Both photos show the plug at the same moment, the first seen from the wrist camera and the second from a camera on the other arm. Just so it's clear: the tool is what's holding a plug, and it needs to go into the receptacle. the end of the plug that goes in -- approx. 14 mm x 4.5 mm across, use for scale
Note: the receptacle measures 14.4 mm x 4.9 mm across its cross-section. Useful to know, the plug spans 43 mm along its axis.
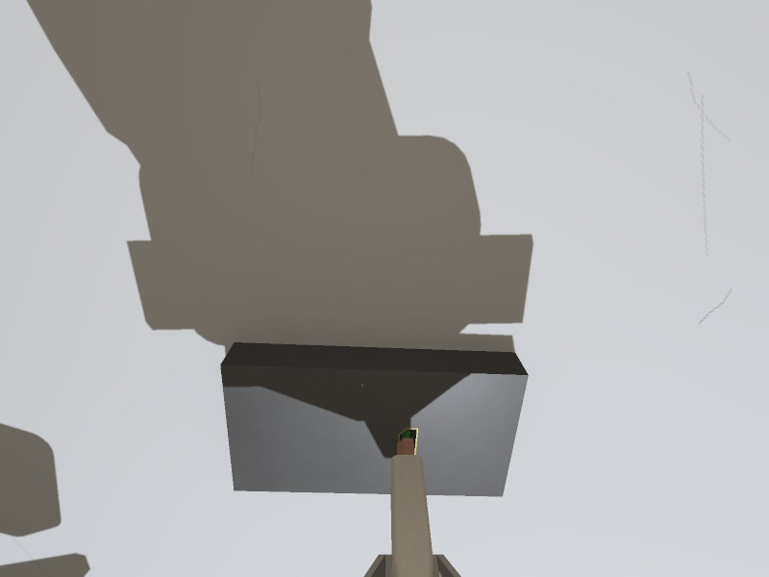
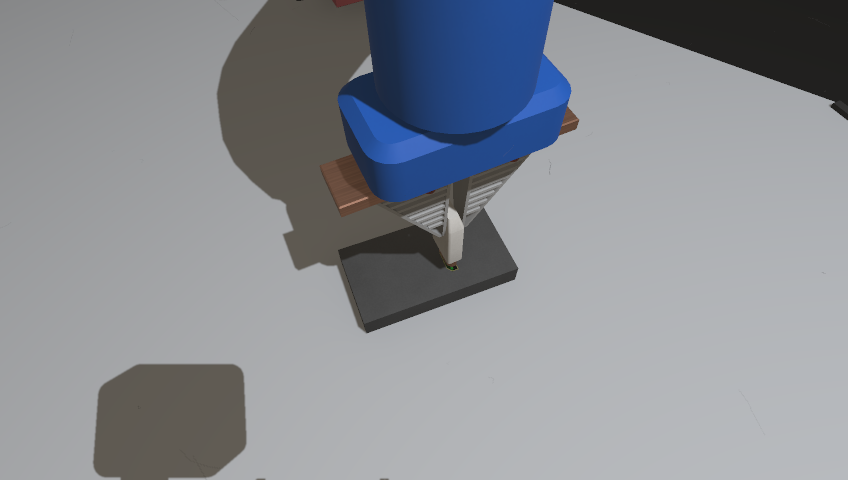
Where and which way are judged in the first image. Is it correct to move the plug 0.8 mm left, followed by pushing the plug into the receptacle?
No. That move goes the wrong way. Twist the plug 3° clockwise, as seen from its rear end. Shift the plug 0.8 mm right. Then slide it straight in.
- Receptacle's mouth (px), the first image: (406, 448)
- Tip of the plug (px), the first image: (404, 456)
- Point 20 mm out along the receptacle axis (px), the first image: (412, 504)
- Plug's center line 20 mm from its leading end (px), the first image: (408, 515)
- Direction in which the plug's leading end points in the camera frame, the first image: [0.00, -0.38, 0.92]
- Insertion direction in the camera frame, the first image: [-0.02, -0.38, 0.92]
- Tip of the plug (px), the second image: (446, 256)
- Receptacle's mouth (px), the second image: (448, 259)
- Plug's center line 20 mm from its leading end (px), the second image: (447, 235)
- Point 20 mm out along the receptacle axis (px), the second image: (449, 238)
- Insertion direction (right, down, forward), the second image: [0.00, 0.54, 0.84]
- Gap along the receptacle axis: 3.4 mm
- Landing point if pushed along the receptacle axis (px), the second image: (446, 259)
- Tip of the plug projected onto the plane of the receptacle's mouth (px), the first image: (403, 448)
